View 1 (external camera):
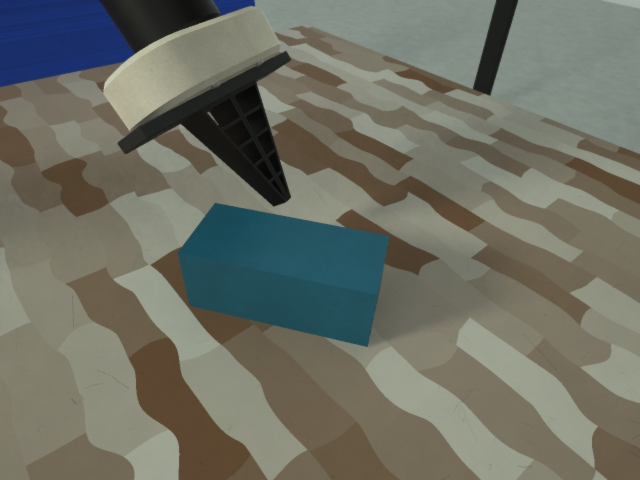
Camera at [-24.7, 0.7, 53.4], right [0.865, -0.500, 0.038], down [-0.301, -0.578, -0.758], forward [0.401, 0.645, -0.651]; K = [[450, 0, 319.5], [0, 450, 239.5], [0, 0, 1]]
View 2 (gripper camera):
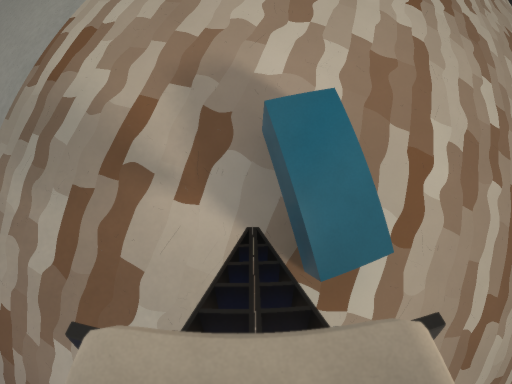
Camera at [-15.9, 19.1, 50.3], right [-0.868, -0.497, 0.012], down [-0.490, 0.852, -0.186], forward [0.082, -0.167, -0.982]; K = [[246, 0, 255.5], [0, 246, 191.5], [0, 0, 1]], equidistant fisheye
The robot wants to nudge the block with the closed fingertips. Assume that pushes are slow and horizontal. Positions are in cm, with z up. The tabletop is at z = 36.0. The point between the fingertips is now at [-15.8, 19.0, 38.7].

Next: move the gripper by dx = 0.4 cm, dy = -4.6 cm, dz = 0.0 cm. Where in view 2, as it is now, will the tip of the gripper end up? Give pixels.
[291, 151]

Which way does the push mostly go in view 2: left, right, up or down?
up

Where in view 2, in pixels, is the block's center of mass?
[322, 182]

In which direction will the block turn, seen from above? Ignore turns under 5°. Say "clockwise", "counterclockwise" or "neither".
clockwise

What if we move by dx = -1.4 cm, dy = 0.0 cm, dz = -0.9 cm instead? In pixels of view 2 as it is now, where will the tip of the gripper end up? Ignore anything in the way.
[277, 249]

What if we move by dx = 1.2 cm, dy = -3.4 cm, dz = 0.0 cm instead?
[266, 163]

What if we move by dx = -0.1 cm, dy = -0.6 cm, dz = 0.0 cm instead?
[261, 224]

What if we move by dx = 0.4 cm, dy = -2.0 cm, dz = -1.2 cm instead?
[264, 198]

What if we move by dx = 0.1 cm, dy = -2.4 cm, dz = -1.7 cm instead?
[273, 196]

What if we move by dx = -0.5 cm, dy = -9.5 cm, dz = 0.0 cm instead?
[341, 92]
